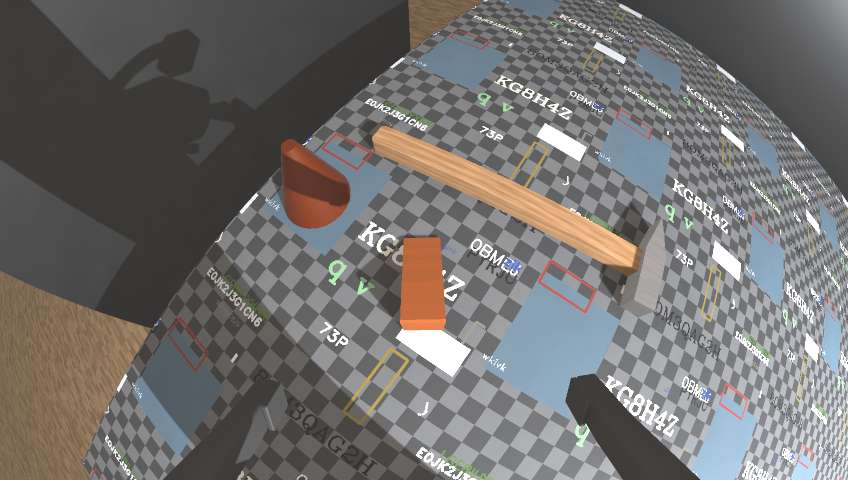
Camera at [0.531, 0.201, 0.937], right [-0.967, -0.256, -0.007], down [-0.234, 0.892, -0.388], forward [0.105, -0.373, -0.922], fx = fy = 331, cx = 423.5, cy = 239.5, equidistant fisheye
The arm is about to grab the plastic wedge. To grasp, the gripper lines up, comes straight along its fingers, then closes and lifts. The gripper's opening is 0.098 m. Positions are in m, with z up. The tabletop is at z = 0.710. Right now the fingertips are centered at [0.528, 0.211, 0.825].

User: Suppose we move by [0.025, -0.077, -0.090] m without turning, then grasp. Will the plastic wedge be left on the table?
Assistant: Yes.

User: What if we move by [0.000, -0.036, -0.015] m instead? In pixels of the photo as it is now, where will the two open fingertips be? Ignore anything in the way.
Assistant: [326, 308] and [566, 302]

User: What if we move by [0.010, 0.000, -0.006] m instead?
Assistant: [268, 382] and [535, 384]

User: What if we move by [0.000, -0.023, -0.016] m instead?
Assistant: [318, 337] and [561, 332]

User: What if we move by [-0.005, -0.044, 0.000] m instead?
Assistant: [335, 281] and [595, 274]
